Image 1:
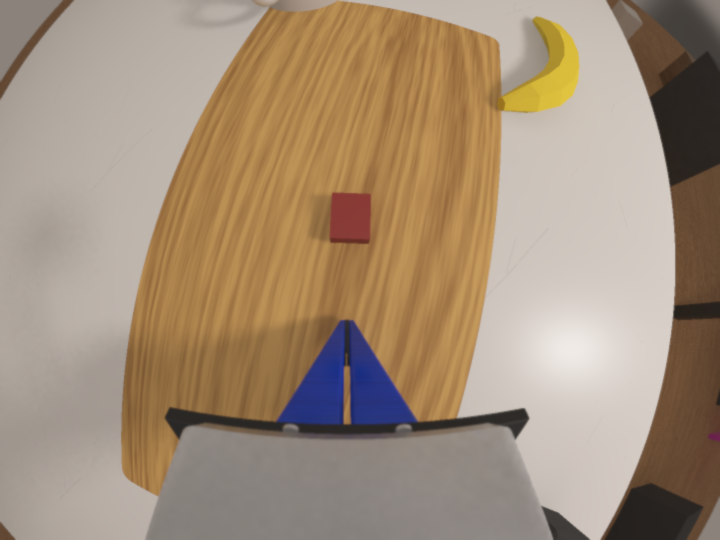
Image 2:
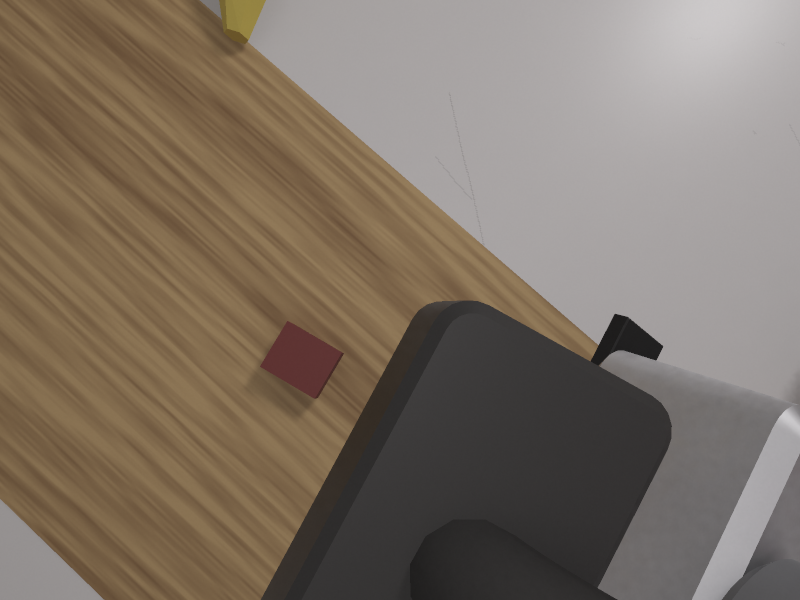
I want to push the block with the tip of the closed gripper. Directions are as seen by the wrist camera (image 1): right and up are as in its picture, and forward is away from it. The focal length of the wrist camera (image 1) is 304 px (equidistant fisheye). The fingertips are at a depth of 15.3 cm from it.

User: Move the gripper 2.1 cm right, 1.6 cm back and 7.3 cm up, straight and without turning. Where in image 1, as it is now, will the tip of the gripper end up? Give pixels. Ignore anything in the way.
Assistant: (390, 173)

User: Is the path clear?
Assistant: Yes
